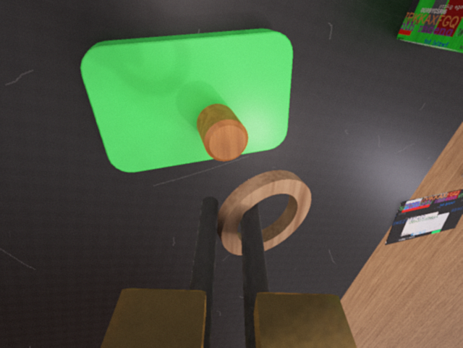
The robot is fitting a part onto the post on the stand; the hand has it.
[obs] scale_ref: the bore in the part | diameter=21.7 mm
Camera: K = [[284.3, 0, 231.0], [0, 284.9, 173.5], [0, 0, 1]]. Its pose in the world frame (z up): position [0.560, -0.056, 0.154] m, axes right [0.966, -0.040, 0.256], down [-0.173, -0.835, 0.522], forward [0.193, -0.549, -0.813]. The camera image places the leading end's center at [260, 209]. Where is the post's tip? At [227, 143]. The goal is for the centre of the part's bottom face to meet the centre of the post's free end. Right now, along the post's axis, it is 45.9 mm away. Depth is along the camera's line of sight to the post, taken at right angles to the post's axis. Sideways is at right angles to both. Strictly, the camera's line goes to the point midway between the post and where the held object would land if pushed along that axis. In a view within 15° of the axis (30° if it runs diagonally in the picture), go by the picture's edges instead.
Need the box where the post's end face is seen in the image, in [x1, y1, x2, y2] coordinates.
[209, 125, 245, 159]
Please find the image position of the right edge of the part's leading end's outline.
[301, 182]
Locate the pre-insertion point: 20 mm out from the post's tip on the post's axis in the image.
[240, 165]
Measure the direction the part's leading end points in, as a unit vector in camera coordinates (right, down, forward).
[-0.41, -0.58, 0.70]
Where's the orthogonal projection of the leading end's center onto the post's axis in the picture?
[262, 204]
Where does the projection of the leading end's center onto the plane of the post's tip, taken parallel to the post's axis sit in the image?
[226, 147]
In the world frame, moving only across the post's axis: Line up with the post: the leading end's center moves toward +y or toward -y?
+y
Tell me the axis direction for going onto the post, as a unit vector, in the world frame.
[0.00, 0.00, -1.00]
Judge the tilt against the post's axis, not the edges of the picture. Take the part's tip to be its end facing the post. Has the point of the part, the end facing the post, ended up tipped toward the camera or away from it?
Toward the camera
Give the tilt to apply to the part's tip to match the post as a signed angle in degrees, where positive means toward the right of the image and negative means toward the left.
+6°
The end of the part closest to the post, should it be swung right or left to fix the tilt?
It should be swung right.
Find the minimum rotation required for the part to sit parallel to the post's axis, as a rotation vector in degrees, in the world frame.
[-7, -9, 0]
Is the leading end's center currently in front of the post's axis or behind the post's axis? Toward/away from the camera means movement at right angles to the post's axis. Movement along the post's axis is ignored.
behind
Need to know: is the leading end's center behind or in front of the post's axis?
behind
